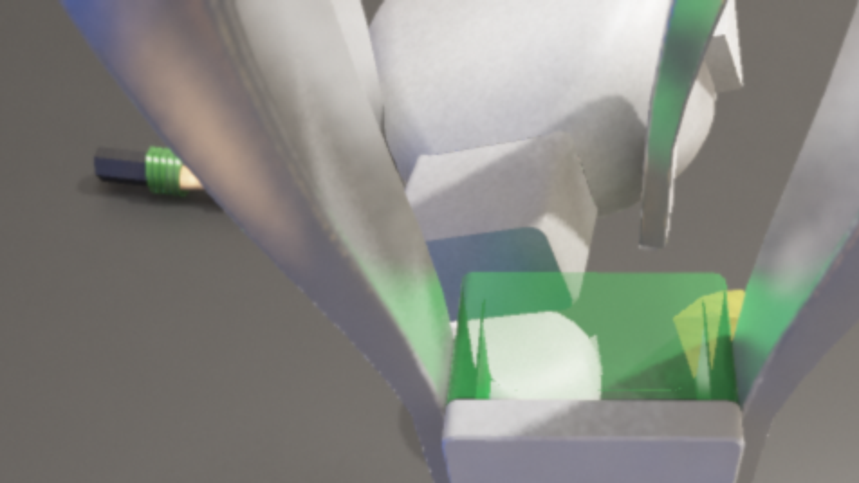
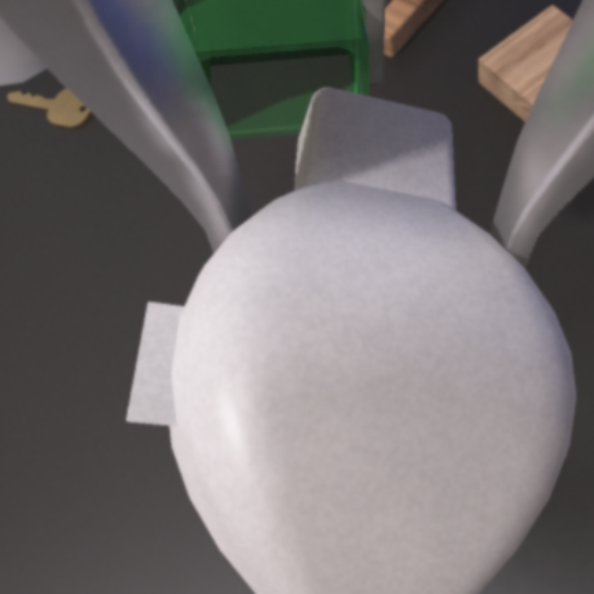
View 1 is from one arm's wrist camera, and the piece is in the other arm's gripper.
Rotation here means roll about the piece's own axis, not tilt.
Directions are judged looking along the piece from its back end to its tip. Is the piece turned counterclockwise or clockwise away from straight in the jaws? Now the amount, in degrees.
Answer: Clockwise, 17 deg
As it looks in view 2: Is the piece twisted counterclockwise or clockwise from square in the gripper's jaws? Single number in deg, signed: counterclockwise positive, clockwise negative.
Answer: -17
